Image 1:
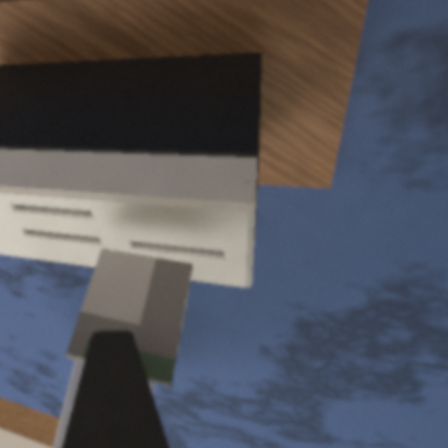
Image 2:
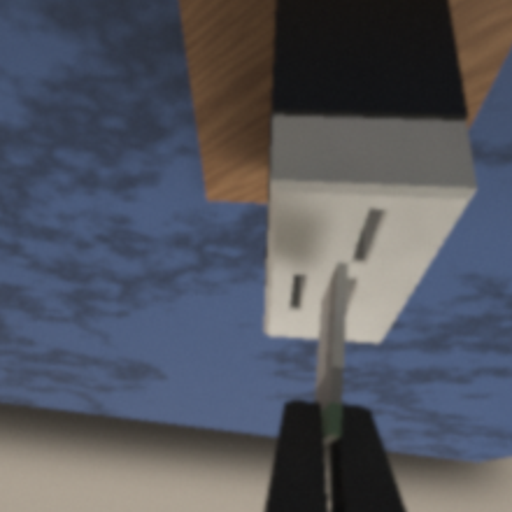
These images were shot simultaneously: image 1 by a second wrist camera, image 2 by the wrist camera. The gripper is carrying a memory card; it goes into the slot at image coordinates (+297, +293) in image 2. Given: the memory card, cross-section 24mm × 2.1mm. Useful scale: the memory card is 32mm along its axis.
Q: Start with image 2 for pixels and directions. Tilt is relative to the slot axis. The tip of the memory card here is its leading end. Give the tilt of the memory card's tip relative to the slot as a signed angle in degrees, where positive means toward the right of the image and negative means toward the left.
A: +4°
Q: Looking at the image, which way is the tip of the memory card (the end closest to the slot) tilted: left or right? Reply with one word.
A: right
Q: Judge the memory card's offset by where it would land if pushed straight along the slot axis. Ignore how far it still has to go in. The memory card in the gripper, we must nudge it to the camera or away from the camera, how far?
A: Away from the camera, 27 mm.
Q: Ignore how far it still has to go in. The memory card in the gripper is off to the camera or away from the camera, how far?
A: To the camera, 27 mm.
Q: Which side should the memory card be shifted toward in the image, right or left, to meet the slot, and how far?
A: Left, 9 mm
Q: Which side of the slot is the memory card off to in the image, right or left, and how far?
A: Right, 9 mm
